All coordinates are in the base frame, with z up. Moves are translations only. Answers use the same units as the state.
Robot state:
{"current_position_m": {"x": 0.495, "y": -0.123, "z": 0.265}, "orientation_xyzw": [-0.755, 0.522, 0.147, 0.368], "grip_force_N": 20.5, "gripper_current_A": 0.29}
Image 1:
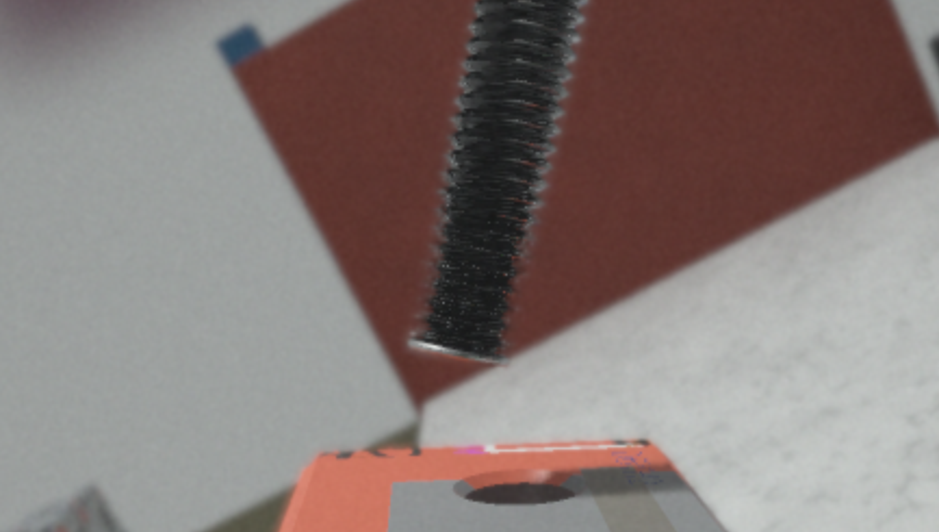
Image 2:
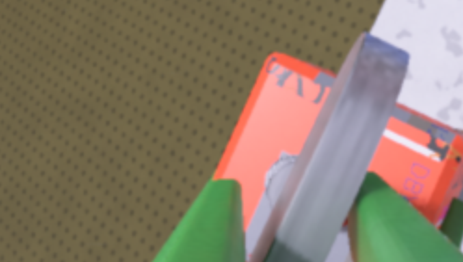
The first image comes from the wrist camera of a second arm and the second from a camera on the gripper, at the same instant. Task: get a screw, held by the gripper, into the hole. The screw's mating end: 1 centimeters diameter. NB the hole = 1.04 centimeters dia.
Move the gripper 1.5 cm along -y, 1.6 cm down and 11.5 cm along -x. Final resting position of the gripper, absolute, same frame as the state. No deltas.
{"x": 0.380, "y": -0.138, "z": 0.249}
